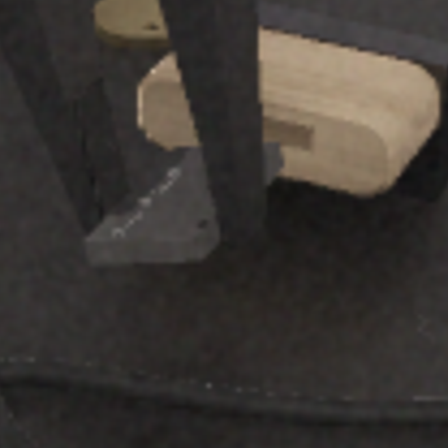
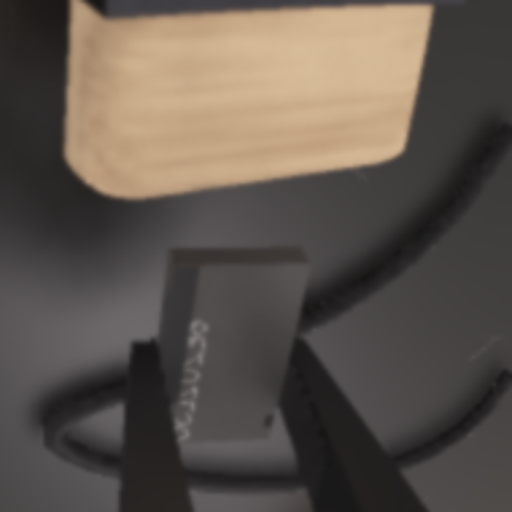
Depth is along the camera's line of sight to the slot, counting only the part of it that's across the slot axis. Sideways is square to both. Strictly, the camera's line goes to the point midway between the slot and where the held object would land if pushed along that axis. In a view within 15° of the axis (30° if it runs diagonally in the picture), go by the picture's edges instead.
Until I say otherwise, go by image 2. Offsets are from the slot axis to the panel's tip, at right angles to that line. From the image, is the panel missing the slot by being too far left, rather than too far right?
No

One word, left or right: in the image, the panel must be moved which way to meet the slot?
left
